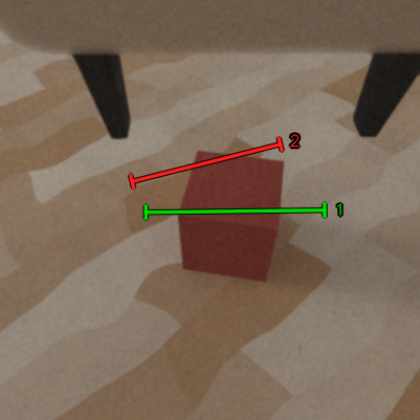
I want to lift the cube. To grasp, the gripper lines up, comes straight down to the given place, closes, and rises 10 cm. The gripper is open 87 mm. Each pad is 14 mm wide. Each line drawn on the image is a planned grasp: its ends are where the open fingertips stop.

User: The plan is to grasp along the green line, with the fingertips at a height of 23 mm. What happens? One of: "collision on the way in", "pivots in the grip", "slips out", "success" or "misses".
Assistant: success
